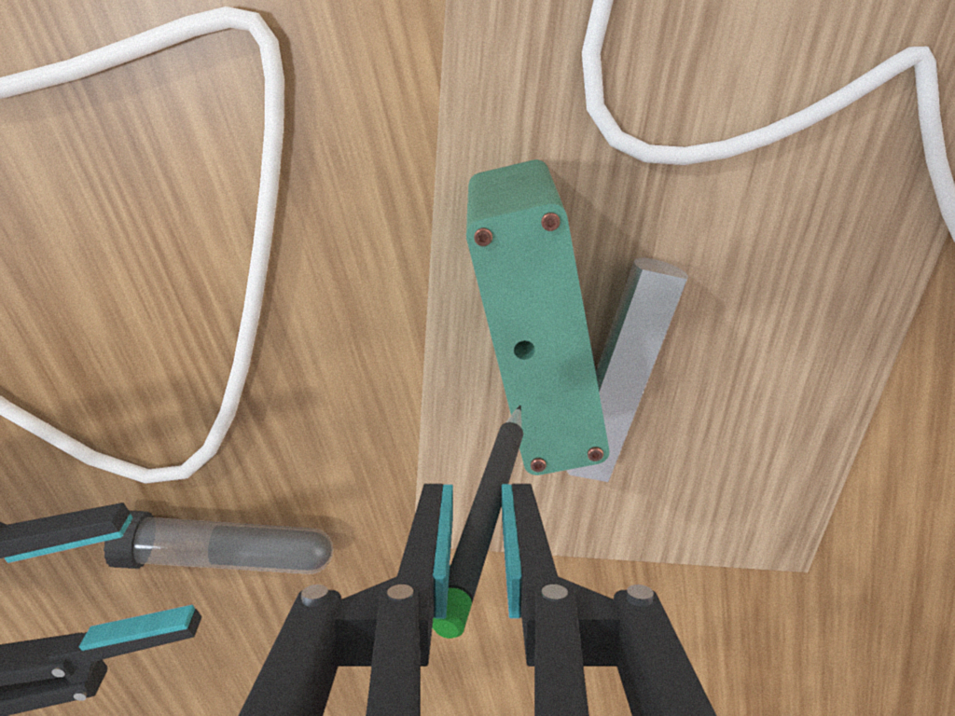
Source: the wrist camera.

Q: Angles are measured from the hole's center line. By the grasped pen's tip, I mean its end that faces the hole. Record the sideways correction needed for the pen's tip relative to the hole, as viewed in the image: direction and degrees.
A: Left, 13°

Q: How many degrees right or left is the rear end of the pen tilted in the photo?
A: 13° left.

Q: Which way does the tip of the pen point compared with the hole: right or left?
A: Right

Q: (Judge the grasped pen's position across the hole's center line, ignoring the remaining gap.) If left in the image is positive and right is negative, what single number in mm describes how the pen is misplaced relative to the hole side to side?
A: +3.5 mm

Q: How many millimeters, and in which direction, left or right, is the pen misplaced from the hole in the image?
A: 3.5 mm, left

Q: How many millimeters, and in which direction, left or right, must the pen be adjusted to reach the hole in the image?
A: 3.5 mm, right
